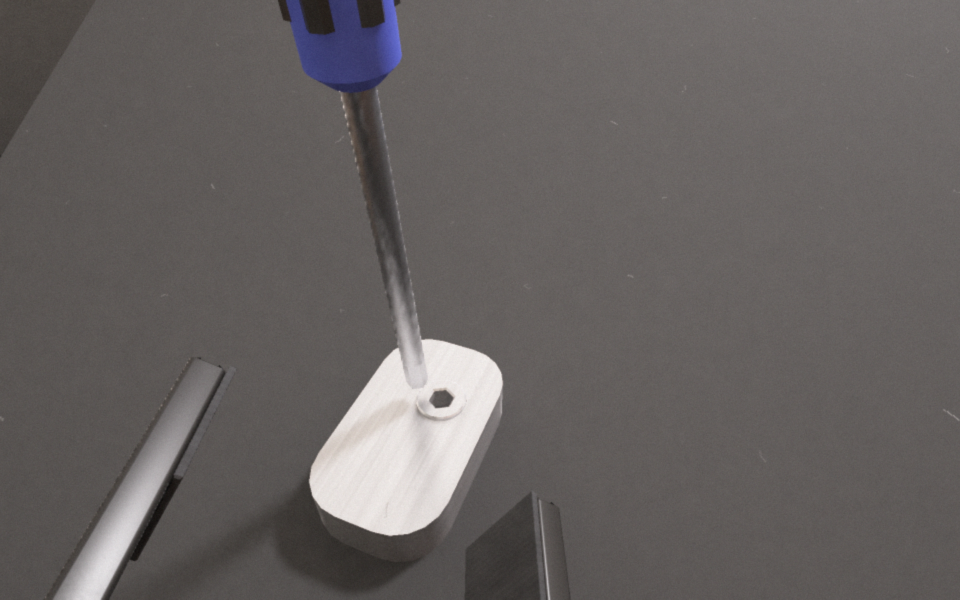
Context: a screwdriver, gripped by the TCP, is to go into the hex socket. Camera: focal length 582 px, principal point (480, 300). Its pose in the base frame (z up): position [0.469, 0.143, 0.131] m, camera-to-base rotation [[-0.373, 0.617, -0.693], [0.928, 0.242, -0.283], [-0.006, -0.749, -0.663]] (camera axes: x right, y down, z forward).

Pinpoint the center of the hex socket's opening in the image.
(441, 397)

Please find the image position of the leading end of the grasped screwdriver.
(417, 381)

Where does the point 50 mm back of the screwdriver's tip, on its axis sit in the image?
(387, 232)

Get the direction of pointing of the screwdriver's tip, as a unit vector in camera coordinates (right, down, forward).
[0.03, 0.66, 0.75]

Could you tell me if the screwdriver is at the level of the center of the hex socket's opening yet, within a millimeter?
no

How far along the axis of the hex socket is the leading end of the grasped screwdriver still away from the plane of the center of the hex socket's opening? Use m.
0.0048 m

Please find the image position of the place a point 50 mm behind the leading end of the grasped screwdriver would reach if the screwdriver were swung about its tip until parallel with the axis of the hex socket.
(397, 213)

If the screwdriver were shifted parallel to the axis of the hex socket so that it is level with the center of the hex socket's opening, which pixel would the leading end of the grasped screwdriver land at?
(418, 393)

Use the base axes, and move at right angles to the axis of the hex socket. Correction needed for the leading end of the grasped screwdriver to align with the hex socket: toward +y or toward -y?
+y

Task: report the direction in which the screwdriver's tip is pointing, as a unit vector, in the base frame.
[-0.12, -0.02, -0.99]

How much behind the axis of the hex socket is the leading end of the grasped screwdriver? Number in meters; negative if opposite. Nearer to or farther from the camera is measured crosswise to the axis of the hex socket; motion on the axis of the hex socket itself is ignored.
+0.0023

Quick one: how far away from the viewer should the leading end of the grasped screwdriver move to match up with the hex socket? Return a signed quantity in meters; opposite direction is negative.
-0.0023

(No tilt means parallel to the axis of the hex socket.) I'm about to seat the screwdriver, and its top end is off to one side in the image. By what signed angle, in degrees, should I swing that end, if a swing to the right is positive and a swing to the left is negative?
2°

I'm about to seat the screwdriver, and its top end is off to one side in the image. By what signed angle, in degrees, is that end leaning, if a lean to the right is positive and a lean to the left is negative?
-2°

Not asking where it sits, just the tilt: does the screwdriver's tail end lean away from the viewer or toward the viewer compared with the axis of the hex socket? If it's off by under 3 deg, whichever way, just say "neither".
toward

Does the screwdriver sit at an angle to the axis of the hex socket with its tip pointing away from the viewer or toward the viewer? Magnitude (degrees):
away, 7 deg

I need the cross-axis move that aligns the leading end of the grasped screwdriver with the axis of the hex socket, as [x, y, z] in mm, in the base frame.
[-0.8, 5.9, 0.0]

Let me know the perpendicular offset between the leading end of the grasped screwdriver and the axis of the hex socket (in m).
0.0060 m

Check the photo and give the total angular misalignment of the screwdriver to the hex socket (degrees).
7 deg
